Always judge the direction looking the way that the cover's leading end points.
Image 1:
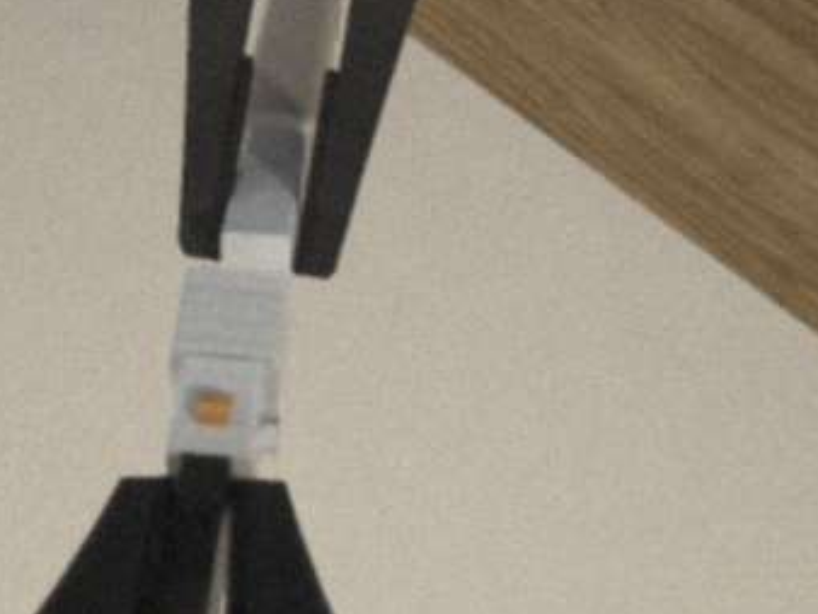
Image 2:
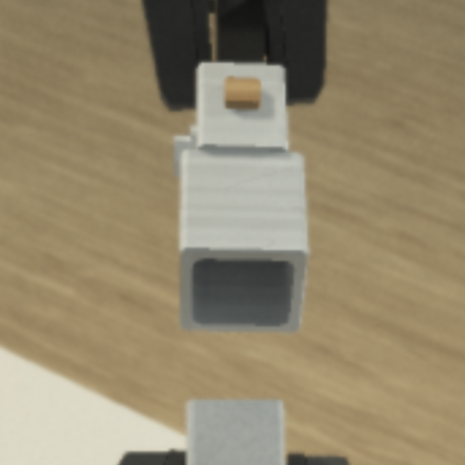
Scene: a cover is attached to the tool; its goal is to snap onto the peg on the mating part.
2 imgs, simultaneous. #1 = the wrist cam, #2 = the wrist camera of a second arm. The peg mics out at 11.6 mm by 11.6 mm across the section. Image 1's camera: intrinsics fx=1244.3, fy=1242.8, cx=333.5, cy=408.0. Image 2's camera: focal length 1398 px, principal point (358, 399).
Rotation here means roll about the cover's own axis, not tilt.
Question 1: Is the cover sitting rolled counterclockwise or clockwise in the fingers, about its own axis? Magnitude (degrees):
Counterclockwise, 2°

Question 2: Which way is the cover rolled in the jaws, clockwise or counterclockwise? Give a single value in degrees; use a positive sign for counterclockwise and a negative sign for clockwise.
2
